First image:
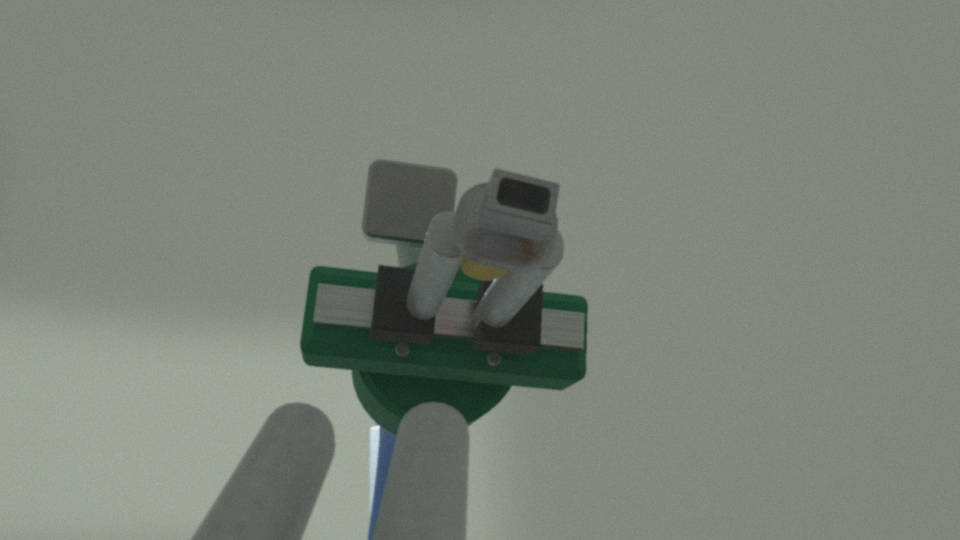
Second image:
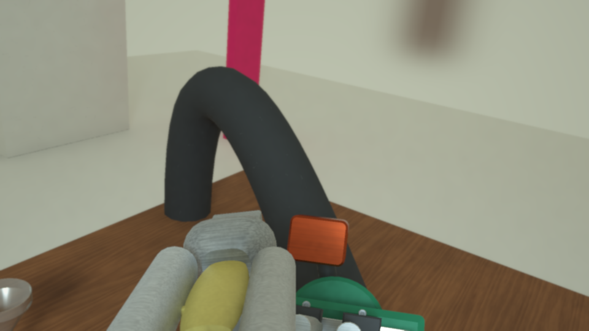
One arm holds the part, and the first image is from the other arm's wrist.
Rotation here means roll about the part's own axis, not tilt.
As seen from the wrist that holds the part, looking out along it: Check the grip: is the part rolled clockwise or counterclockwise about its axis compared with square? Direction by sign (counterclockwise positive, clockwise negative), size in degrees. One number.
6.5
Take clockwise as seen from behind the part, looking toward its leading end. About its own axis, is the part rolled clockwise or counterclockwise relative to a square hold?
counterclockwise
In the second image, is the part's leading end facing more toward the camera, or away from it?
away
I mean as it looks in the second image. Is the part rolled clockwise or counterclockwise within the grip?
counterclockwise
